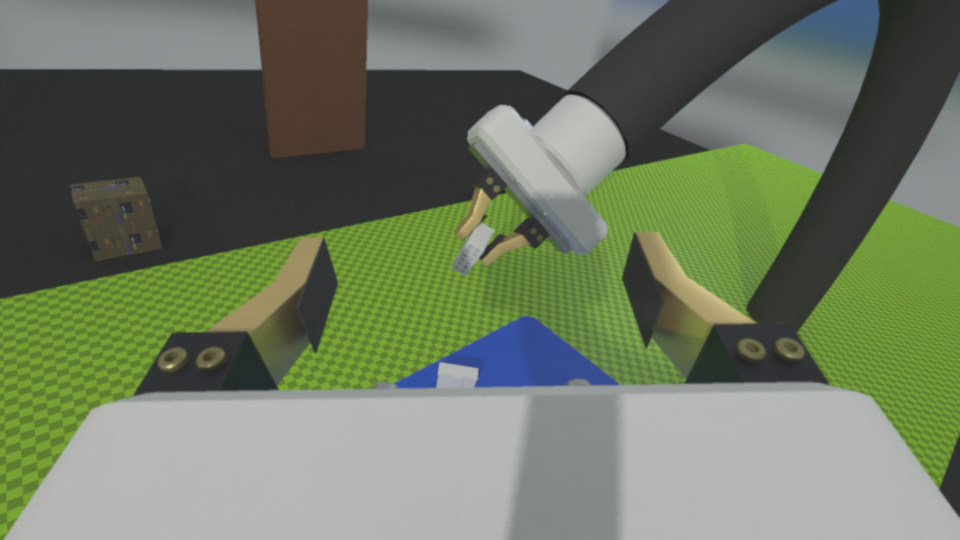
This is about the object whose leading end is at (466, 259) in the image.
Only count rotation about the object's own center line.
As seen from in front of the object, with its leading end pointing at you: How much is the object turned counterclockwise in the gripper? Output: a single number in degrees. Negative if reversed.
18
